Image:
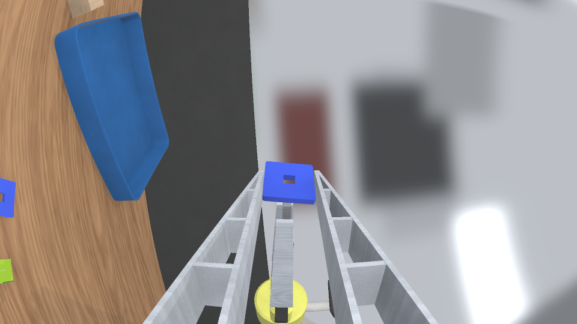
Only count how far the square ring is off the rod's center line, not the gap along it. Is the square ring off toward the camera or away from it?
toward
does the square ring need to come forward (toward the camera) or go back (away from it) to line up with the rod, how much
back, 7.9 mm
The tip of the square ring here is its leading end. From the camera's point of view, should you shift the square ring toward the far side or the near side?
The far side
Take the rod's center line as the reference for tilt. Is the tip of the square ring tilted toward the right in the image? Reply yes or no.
no
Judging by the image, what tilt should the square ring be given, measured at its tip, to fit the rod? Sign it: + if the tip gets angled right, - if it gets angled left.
4°
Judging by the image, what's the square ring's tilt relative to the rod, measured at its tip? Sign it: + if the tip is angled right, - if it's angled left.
-4°
